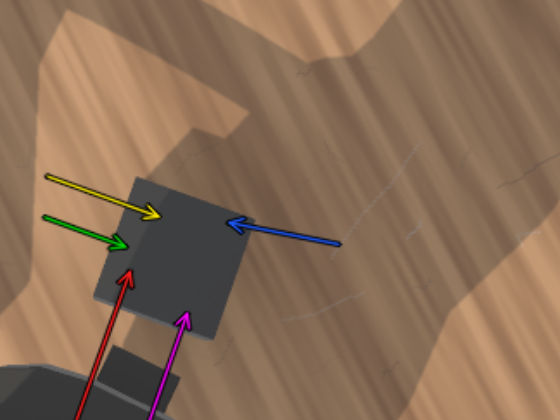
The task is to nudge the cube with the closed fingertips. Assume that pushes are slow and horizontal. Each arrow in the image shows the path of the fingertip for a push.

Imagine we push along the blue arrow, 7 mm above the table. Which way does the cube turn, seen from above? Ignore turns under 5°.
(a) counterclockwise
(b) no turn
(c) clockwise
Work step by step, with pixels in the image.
The push goes from (338, 244) to (229, 222).
In the image, it goes mostly left.
The center of mass is at (171, 261).
The push's line passes above the center of mass.
Pushing left, above the center of mass, turns it counterclockwise.
Answer: a
